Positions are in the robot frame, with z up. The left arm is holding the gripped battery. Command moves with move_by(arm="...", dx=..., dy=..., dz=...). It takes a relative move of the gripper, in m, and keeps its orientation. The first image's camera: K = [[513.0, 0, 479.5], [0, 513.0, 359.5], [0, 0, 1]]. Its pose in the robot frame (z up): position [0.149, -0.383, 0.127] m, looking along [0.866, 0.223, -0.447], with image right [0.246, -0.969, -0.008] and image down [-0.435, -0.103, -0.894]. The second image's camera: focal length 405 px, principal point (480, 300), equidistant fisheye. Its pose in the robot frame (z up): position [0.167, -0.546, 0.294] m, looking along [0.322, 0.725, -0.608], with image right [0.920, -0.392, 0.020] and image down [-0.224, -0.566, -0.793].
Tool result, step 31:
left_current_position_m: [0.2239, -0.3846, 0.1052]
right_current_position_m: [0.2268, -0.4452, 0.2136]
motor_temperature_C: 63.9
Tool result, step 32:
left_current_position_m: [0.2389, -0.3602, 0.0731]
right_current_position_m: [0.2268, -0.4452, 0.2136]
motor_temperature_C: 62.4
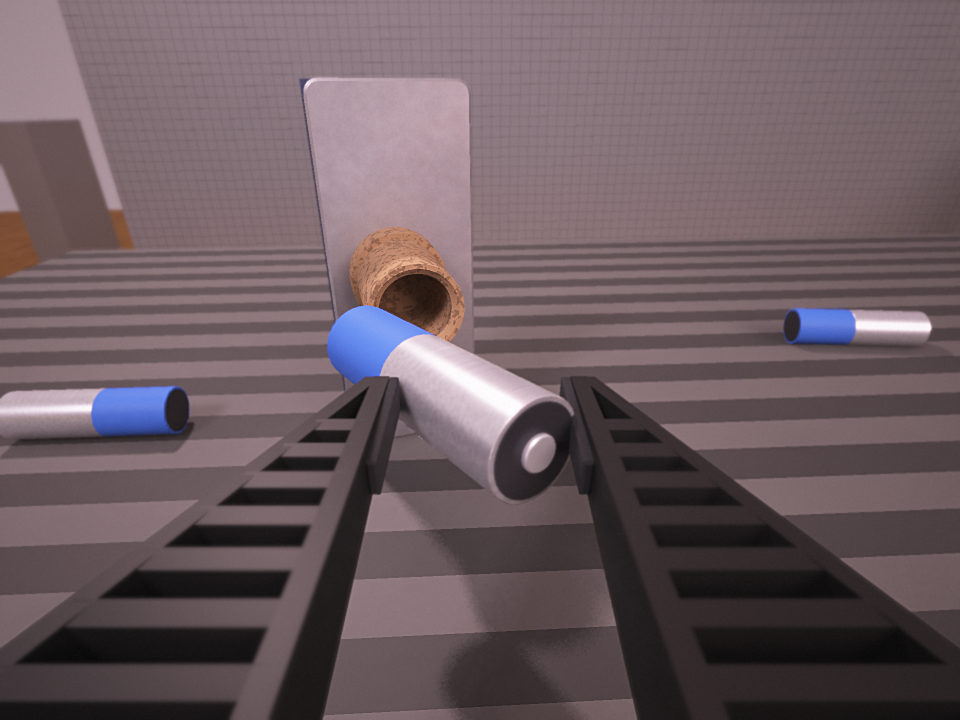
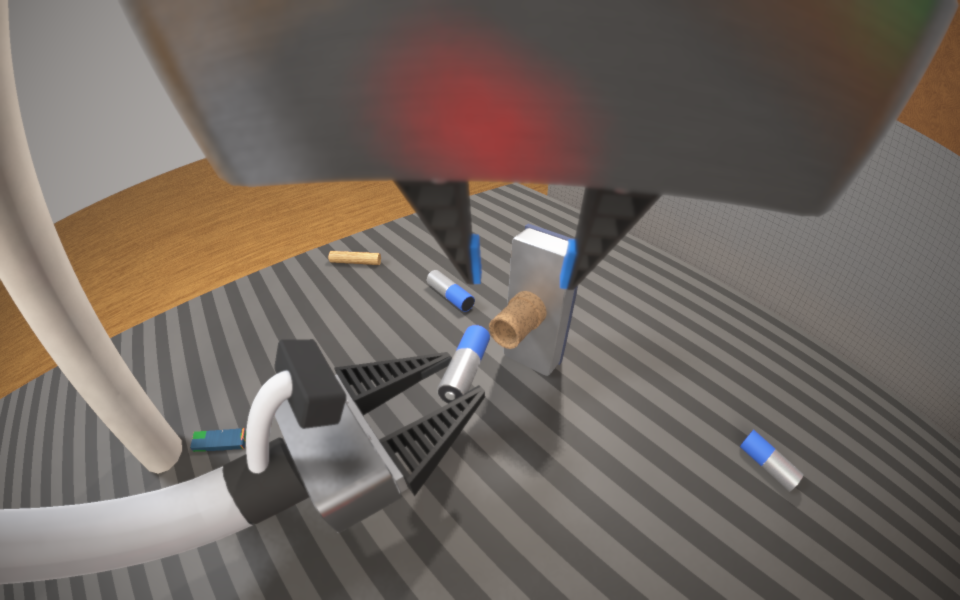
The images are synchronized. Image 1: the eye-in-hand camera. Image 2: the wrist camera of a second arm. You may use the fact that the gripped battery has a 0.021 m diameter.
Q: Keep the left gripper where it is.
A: move_by(arm="left", dx=0.0000, dy=0.0000, dz=0.0000)
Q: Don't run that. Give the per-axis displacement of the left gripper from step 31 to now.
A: [0.0150, 0.0244, -0.0321]
